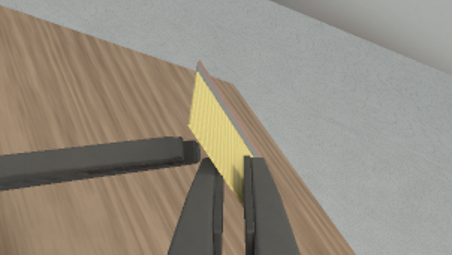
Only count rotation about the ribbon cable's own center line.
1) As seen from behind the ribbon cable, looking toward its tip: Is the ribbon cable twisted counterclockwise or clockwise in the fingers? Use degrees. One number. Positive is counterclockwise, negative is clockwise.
32
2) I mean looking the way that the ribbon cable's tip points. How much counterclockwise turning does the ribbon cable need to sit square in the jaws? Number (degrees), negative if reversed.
-32
